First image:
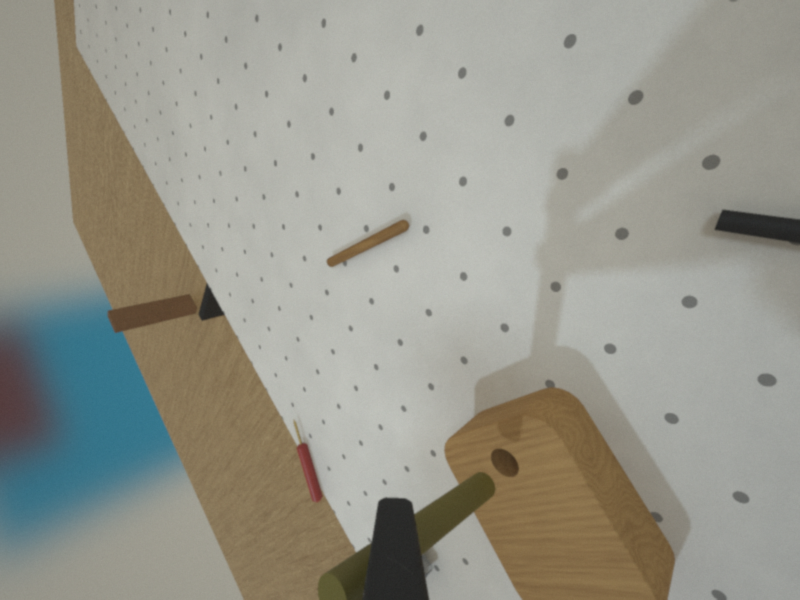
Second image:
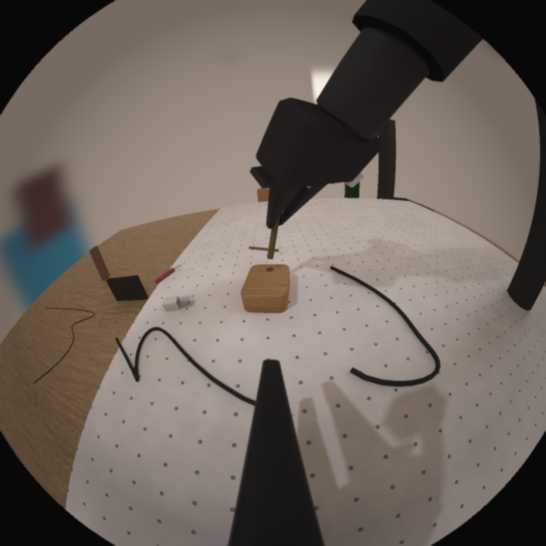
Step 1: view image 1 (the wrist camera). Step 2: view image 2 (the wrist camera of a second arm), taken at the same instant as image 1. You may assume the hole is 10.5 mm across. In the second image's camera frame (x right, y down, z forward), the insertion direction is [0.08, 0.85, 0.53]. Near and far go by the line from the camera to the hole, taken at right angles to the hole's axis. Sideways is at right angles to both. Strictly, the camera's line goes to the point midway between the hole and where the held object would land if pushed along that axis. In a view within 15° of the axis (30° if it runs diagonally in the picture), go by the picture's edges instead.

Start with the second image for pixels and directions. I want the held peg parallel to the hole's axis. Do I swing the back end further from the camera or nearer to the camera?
nearer

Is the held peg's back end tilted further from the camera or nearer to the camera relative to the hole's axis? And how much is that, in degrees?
10° further

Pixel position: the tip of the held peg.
(270, 258)

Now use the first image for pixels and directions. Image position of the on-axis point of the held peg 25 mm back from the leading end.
(441, 516)

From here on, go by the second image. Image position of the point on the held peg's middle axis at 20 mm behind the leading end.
(272, 242)

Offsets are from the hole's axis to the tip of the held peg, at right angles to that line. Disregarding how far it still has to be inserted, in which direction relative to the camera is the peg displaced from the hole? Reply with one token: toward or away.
away

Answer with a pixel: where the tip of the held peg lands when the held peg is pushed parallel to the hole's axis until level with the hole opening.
(271, 269)

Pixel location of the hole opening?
(269, 269)

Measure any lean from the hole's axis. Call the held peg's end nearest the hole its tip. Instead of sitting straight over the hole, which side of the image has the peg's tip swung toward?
Left

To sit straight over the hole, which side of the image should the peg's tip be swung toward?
Right

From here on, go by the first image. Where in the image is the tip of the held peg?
(483, 485)

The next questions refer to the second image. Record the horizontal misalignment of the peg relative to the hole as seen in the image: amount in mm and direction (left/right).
1.6 mm right

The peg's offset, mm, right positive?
1.6 mm

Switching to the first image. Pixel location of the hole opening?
(504, 462)

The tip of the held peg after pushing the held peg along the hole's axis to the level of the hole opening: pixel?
(506, 459)

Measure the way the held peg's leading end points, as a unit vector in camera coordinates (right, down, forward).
[0.62, 0.05, 0.79]

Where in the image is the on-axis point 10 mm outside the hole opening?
(490, 479)
